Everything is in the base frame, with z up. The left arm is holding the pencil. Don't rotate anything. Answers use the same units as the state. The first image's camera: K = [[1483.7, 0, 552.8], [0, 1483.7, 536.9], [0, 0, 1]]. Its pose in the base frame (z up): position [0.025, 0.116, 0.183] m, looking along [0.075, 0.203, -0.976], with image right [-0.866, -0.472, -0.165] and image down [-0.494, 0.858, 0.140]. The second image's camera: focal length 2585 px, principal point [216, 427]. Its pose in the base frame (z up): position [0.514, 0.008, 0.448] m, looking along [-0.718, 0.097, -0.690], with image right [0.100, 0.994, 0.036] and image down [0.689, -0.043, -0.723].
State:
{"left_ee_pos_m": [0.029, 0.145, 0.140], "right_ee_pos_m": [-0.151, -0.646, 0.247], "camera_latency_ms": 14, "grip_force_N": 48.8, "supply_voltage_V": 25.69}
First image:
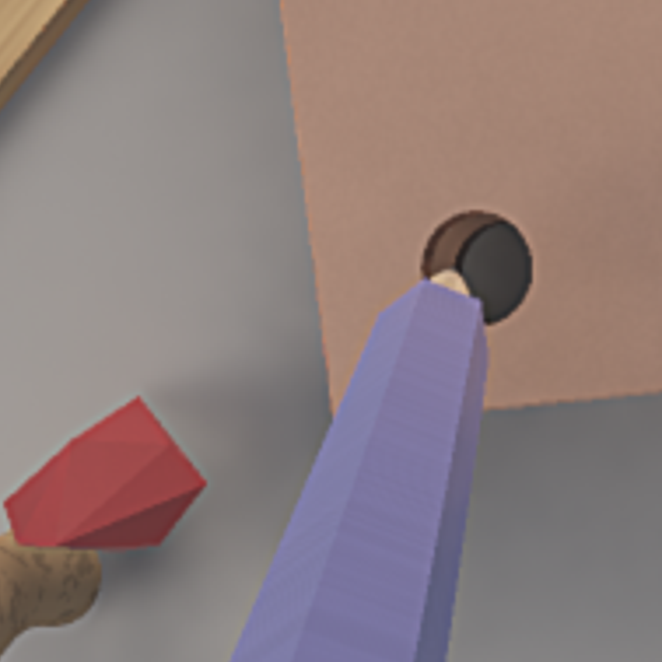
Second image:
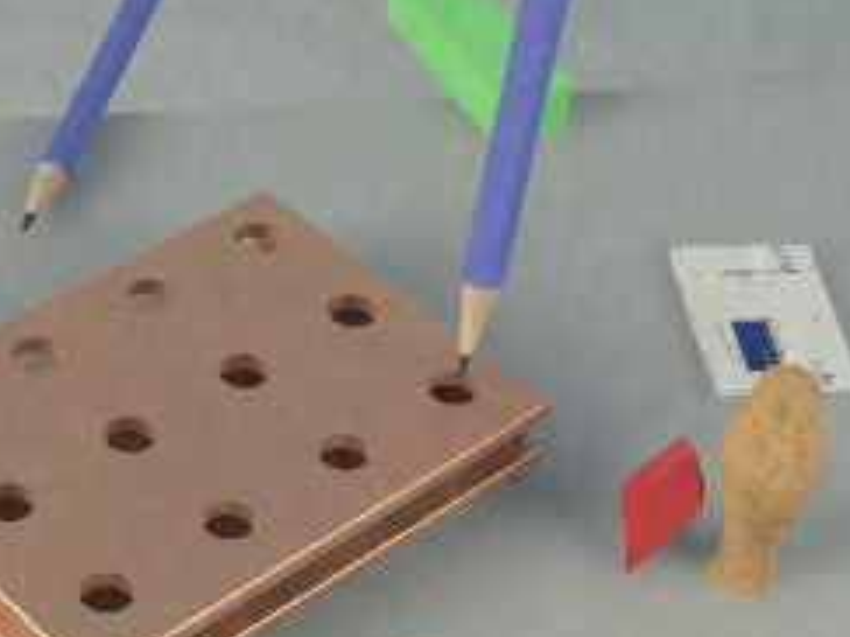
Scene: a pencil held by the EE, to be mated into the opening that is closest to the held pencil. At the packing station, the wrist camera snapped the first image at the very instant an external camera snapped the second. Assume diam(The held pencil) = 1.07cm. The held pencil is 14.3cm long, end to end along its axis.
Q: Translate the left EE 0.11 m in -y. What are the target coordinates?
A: [0.029, 0.035, 0.140]
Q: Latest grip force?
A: 48.8 N
